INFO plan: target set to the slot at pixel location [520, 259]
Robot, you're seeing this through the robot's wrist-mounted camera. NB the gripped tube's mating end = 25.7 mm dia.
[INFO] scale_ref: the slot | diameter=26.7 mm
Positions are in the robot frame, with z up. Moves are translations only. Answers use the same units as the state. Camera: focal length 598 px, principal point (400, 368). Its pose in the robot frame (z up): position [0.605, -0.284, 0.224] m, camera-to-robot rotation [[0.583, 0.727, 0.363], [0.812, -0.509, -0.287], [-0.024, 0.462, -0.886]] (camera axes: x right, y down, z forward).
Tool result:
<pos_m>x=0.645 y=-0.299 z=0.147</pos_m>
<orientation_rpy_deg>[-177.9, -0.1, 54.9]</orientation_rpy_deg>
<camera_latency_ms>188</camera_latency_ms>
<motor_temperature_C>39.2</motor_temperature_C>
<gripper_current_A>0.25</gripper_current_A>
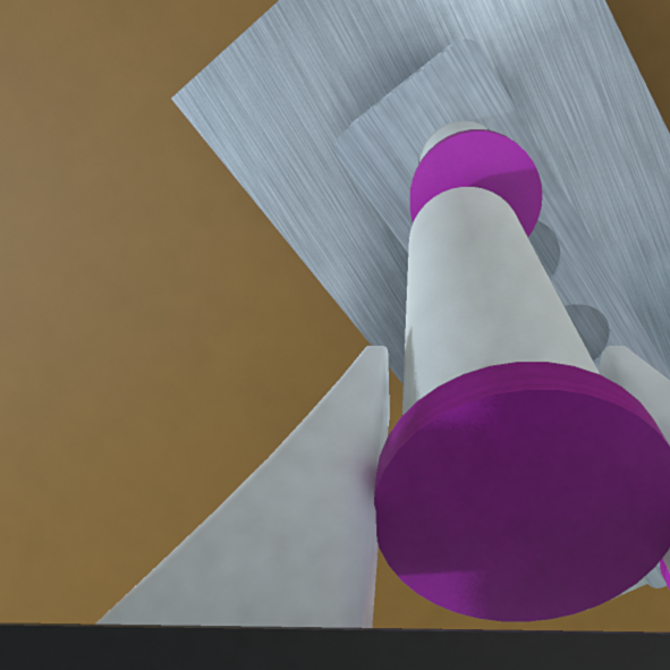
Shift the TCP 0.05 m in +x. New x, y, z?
x=0.695 y=-0.299 z=0.147
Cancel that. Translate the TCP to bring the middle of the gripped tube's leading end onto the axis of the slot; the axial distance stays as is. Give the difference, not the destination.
x=0.031 y=0.007 z=0.000
